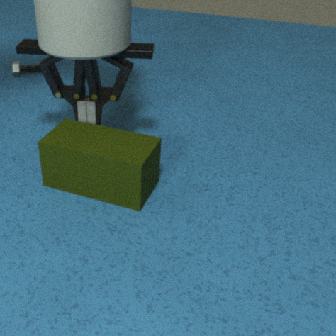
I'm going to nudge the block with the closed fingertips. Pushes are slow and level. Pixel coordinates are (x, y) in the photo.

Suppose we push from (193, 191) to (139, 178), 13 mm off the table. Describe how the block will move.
It slides along with almost no turn.
